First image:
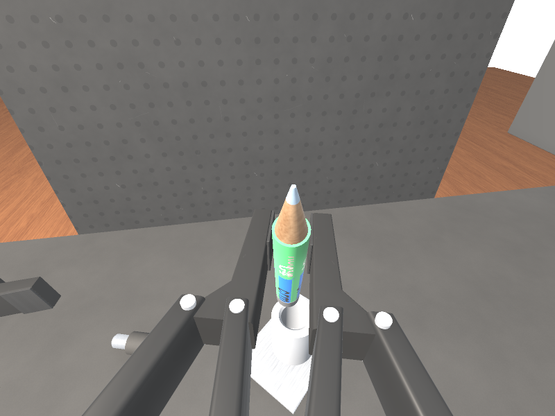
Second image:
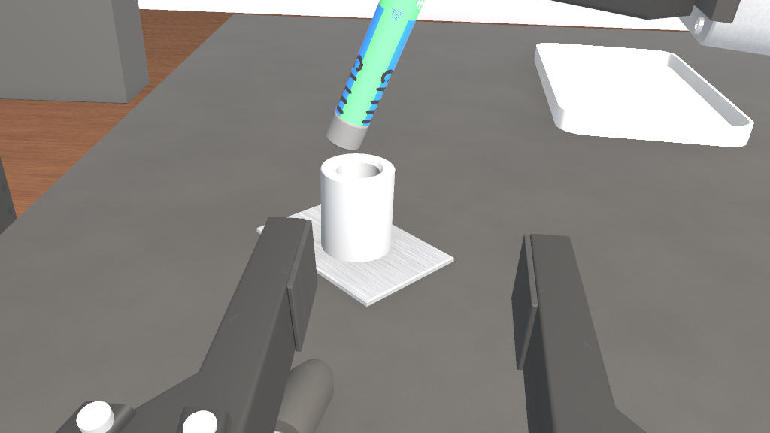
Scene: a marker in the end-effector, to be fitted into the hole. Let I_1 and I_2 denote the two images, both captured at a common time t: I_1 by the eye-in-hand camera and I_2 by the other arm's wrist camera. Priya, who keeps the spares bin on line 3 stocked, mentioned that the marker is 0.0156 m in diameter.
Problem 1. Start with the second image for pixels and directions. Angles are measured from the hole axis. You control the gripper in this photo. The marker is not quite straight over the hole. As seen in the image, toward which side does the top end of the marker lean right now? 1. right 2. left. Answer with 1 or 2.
1
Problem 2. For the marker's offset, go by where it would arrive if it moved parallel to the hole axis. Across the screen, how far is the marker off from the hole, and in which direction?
7 mm to the left
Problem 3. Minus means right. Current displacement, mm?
7 mm
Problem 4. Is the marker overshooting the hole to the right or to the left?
left
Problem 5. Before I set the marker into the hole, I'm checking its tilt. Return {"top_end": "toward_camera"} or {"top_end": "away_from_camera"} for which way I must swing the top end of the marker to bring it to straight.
{"top_end": "away_from_camera"}
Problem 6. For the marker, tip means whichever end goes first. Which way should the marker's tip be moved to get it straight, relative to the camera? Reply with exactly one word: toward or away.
toward
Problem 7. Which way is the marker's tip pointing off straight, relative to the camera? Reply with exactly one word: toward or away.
away
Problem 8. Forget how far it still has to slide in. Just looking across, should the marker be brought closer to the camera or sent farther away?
farther away
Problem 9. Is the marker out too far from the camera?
No
